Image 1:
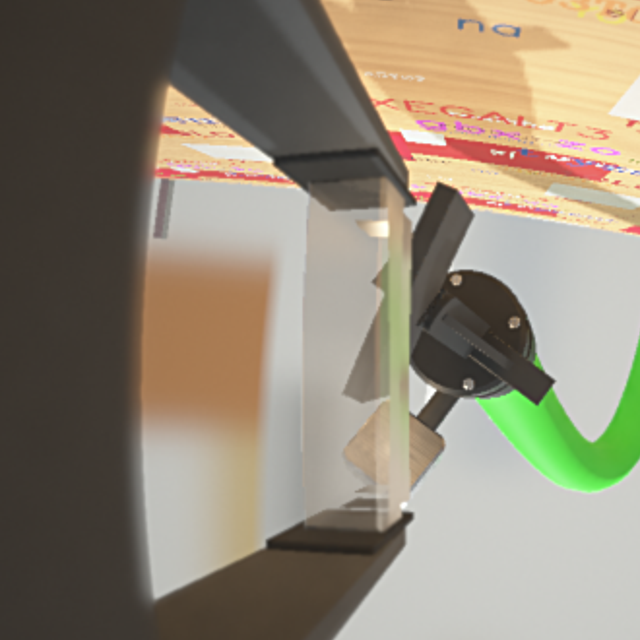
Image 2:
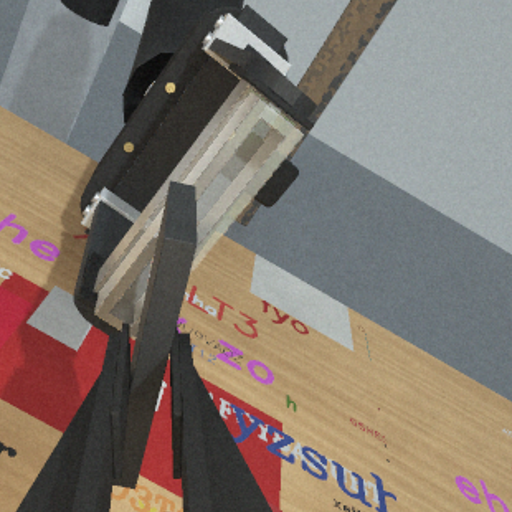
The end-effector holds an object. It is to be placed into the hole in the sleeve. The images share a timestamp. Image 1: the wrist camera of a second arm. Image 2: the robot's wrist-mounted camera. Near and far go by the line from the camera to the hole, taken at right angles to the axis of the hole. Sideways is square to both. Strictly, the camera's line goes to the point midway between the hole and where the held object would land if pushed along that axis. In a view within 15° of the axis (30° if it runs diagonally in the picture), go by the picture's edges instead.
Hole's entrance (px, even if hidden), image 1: (382, 359)
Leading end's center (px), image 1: (397, 291)
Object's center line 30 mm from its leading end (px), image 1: (420, 299)
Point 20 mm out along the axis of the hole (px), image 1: (399, 362)
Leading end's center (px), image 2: (156, 297)
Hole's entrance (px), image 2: (192, 231)
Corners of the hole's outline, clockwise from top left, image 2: (261, 119), (284, 138), (132, 326), (111, 312)
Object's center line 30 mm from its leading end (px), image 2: (150, 359)
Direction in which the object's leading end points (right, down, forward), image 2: [0.05, -0.46, 0.89]
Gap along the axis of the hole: 6.5 mm
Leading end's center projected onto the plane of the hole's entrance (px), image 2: (157, 288)
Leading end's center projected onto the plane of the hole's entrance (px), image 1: (391, 287)
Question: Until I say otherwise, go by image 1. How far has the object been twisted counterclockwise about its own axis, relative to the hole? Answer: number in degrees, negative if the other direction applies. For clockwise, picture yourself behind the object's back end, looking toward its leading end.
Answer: 25
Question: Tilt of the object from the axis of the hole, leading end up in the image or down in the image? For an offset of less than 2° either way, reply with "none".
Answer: Down
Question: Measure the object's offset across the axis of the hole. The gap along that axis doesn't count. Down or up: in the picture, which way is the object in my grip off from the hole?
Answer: up
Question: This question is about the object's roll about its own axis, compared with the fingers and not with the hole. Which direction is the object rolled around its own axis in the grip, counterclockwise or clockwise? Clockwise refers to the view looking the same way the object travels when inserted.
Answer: Clockwise
